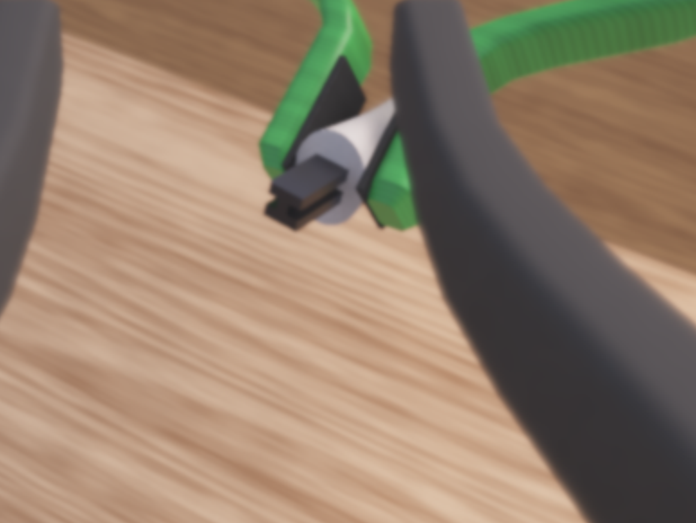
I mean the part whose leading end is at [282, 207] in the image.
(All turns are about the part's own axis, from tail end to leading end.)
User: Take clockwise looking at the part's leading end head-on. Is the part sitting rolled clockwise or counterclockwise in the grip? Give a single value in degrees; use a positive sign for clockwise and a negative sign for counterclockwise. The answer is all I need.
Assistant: 10

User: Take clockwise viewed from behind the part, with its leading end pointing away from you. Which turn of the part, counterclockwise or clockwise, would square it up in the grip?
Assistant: clockwise

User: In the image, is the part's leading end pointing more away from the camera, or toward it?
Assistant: toward

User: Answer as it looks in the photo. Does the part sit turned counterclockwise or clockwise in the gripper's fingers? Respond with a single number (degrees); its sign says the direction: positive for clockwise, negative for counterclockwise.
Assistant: 10

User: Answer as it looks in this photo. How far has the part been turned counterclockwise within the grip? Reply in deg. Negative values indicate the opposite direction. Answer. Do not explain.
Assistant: -10
